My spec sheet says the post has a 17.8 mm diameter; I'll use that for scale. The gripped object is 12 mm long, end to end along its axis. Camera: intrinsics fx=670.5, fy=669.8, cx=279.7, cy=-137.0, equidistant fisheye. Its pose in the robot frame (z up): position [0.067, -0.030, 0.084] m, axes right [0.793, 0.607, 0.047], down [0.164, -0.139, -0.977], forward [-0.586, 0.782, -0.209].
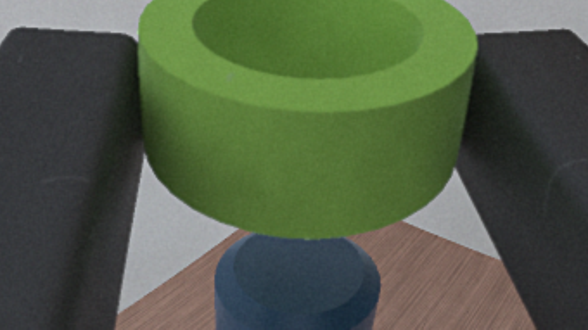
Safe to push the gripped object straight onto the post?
Not yet. Move the gripped object 1 mm to the right. Then slide it straight on.
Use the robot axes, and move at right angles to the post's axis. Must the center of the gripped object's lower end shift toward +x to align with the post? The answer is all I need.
yes
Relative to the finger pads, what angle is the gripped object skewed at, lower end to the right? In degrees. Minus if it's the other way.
0
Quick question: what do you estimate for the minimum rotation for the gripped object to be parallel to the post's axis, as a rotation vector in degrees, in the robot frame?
[1, 1, 0]
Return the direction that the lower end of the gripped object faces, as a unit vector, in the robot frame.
[0.01, -0.01, -1.00]
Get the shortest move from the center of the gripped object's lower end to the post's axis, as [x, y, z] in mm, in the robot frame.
[0.7, 0.6, 0.0]
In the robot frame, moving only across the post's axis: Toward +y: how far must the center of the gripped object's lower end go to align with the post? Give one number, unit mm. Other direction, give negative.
1
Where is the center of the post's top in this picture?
(299, 266)
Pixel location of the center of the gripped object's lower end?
(300, 137)
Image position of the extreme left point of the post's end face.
(234, 260)
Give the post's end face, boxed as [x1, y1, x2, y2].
[233, 224, 364, 314]
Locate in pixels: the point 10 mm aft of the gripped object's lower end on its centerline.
(307, 42)
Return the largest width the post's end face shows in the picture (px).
131
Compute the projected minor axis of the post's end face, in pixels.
89
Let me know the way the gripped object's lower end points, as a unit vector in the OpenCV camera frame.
[-0.04, 0.98, 0.19]
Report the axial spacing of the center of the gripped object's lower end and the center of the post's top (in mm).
18
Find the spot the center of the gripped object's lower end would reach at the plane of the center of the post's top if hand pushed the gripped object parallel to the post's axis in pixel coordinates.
(290, 266)
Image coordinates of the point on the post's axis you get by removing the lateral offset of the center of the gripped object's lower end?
(311, 137)
